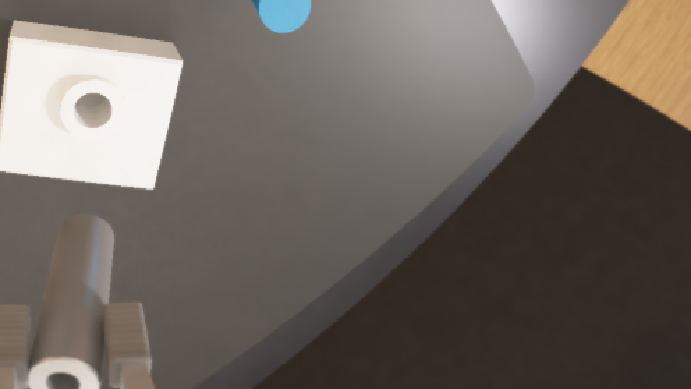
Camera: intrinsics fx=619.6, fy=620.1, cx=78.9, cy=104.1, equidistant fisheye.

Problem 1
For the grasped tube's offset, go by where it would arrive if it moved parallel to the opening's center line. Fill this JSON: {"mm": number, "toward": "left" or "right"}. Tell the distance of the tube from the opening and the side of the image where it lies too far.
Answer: {"mm": 6.1, "toward": "left"}
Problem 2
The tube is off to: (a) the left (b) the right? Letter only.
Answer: a
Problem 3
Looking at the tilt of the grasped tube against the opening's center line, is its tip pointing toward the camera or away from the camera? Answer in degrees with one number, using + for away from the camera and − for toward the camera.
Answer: 1
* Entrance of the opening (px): [92, 110]
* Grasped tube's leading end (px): [86, 237]
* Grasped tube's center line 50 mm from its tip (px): [63, 378]
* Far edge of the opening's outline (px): [94, 128]
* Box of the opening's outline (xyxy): [73, 92, 112, 128]
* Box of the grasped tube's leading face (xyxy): [58, 213, 114, 259]
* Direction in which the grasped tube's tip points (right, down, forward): [0.10, -0.39, 0.92]
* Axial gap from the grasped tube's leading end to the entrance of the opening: 84.8 mm
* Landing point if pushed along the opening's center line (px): [77, 109]
